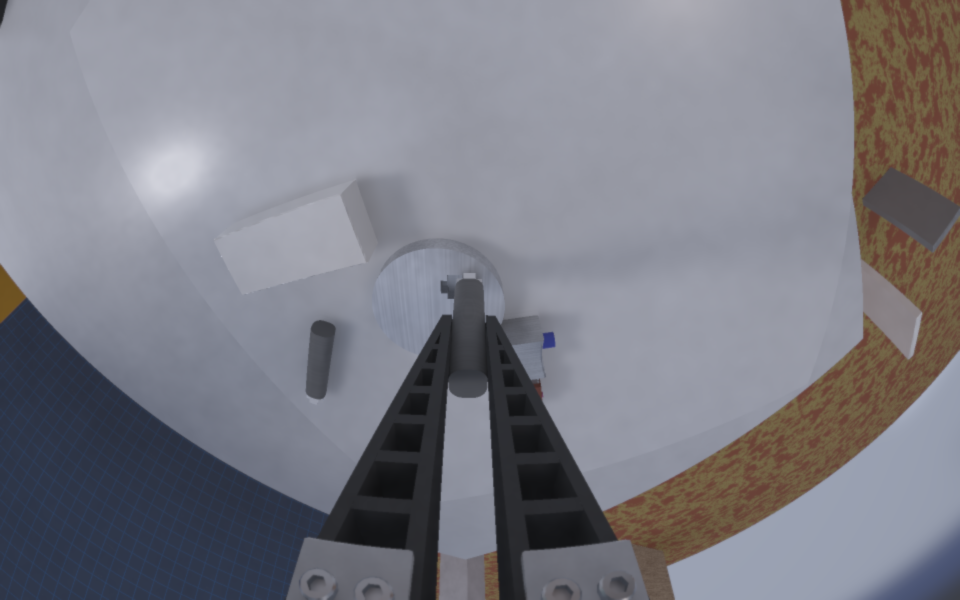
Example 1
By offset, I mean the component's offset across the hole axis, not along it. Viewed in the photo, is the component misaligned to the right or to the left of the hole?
Right

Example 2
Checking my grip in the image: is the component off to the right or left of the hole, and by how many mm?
Right, 6.8 mm

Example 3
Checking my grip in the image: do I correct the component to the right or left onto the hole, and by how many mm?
Left, 6.8 mm

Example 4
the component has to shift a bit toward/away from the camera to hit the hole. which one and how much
away, 3.2 mm

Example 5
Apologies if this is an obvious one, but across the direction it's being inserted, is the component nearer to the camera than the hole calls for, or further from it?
nearer

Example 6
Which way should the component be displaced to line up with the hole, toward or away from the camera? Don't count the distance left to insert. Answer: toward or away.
away
